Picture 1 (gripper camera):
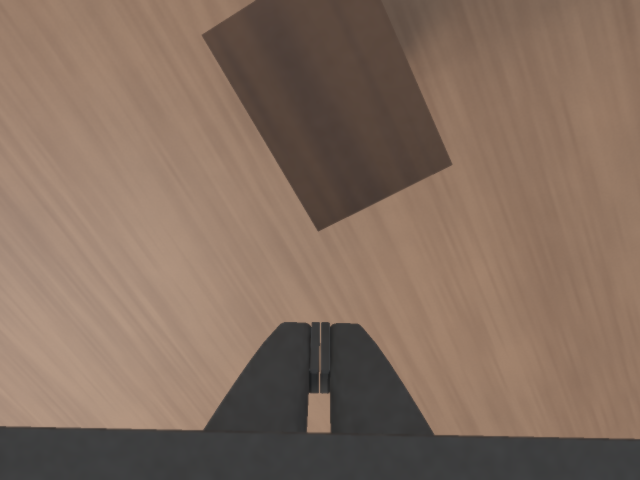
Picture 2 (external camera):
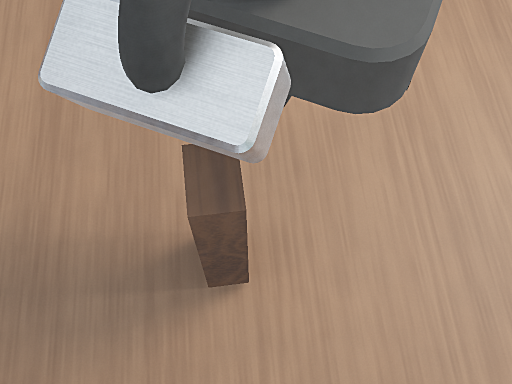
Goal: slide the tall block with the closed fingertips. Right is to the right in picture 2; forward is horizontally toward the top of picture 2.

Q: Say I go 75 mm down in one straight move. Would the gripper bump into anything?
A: Yes
